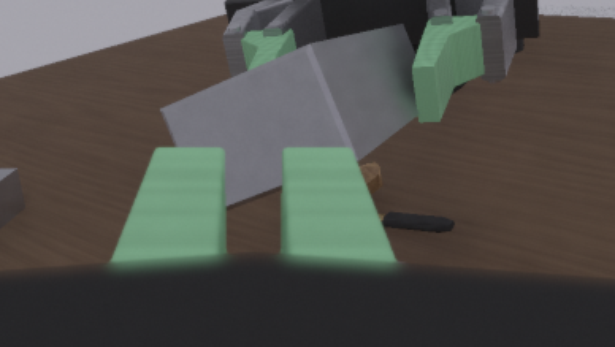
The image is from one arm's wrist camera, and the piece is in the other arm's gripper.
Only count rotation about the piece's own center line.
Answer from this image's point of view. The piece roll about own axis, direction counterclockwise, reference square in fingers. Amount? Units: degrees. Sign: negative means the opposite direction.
19.1

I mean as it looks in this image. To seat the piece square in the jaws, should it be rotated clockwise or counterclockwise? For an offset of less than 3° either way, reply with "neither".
Clockwise

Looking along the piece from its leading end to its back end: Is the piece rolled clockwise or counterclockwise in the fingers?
Counterclockwise

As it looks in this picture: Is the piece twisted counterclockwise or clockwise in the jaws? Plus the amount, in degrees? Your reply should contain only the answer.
19.1° counterclockwise
